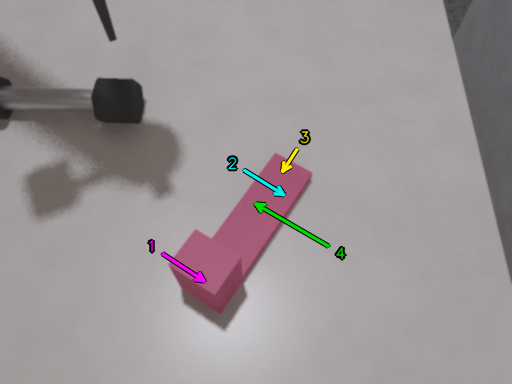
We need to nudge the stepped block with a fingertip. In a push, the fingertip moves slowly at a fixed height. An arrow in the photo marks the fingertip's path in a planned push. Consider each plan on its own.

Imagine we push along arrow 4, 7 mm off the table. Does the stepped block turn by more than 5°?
Yes

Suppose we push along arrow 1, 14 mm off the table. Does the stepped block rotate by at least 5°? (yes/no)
yes
